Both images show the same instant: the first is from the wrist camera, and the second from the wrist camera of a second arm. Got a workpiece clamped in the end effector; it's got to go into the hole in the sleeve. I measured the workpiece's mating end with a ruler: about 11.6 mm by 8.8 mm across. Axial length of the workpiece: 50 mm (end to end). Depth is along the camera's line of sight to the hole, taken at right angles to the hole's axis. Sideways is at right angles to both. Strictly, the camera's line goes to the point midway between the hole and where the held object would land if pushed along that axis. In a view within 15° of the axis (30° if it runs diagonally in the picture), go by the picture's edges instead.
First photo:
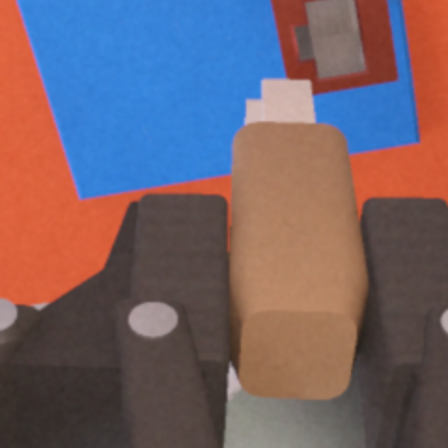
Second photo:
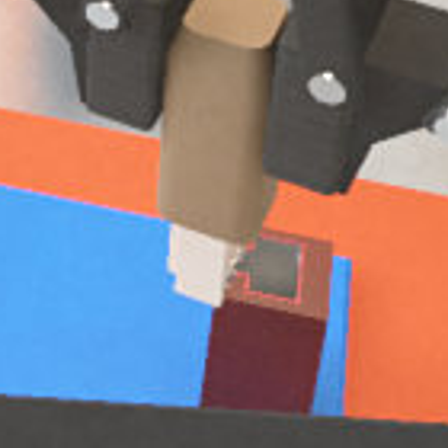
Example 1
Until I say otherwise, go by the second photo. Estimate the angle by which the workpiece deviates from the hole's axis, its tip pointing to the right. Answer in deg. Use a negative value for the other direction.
+1

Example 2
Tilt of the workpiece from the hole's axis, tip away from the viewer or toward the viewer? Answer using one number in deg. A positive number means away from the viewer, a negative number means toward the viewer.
+2

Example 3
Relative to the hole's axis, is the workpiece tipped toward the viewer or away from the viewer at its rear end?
toward

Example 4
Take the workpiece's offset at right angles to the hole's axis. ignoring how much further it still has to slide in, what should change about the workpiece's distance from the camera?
make it farther

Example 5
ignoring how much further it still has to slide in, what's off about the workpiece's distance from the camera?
it's too close

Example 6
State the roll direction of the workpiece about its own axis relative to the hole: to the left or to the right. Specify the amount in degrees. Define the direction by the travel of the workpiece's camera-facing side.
12° left

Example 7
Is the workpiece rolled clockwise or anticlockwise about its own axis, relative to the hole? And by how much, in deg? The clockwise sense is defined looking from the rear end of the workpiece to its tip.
12° clockwise
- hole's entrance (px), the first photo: (335, 37)
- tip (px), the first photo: (284, 115)
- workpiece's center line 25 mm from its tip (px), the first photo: (290, 215)
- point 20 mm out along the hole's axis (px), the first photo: (352, 98)
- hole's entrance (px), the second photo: (275, 268)
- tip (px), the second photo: (209, 273)
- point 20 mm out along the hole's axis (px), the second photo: (291, 169)
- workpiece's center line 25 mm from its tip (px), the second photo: (221, 150)
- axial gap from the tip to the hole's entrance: 4 mm
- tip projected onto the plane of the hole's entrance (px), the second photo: (206, 294)
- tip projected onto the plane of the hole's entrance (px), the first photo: (283, 102)

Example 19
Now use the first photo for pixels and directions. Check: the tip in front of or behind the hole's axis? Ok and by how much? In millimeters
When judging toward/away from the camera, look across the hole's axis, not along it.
9 mm behind

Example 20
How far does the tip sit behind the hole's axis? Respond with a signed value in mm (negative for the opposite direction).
+9
